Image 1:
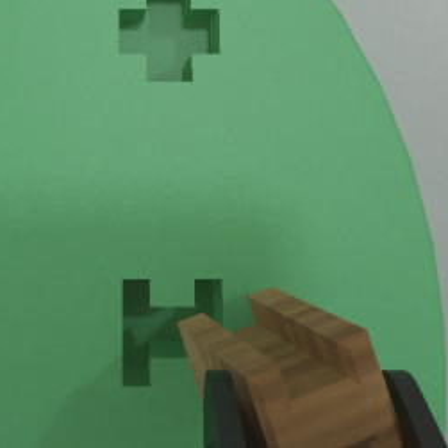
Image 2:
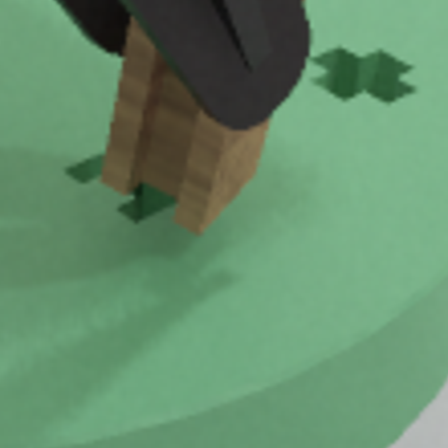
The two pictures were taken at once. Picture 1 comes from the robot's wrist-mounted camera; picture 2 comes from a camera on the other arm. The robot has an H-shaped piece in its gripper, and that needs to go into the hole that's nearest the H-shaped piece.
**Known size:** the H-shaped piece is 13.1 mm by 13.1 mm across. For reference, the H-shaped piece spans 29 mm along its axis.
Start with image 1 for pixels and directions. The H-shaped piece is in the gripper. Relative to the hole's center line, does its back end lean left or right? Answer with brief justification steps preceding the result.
Tip at (239, 354)
20 mm back along its center line: (297, 397)
If it were straight, that would be at (266, 397)
The difference has a component of 31.5 px right
At about 9.59 px/mm, that's 31.5 / 9.59 = 3.3 mm
Its back end leans asin(3.3 / 20) = 9° that way, so its tip points left
Answer: Right
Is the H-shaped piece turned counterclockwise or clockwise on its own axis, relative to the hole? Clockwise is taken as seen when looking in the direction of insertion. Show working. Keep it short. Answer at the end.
Across its tip, its midline runs from (197, 370) to (280, 338)
Matched to the hole, that would run from (195, 356) to (282, 352)
So it's rolled about 18° counterclockwise
Answer: Counterclockwise
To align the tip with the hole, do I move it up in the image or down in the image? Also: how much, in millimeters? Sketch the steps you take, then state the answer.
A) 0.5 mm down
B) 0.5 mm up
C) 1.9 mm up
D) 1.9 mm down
Tip at (239, 354), hole at (173, 332)
Gap along the axis ≈ 4.3 mm
Pushed straight in, it lands at (234, 347)
Its miss has a component of 15.0 px down in the image
Scale that way ≈ 8.08 px/mm
Offset = 15.0 / 8.08 = 1.9 mm
Answer: C
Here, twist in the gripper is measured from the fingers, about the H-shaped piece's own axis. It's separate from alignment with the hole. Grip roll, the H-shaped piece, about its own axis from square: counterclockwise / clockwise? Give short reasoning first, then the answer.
Across its tip, its midline runs from (197, 370) to (280, 338)
Square in the fingers, that would run from (195, 356) to (282, 352)
So it's rolled about 18° counterclockwise
Answer: Counterclockwise
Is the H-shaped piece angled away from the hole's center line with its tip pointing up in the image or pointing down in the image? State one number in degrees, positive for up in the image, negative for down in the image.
0
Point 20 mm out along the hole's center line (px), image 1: (185, 368)
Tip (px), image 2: (177, 183)
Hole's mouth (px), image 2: (140, 176)
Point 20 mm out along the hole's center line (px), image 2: (150, 29)
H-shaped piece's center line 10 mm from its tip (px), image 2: (193, 117)
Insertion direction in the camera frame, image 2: [-0.07, 0.81, 0.58]
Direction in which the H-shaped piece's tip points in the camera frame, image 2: [-0.17, 0.72, 0.67]
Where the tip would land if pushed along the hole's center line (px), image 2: (174, 214)
